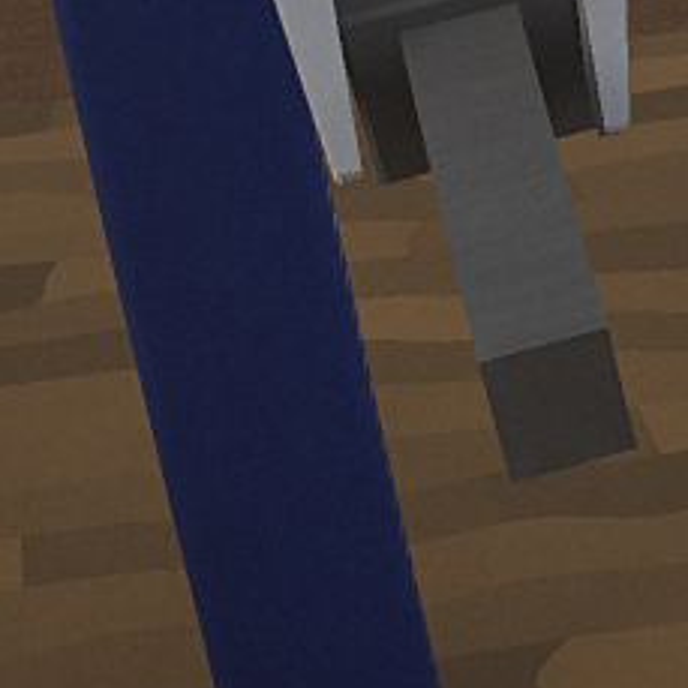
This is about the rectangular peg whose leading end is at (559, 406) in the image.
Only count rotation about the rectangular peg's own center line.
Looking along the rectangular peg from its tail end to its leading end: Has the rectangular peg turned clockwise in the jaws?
Yes
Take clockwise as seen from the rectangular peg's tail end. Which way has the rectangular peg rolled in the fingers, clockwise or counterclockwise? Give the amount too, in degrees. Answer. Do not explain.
6.4° clockwise
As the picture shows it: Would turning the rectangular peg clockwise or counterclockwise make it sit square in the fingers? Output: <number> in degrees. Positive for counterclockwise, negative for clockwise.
-6.4
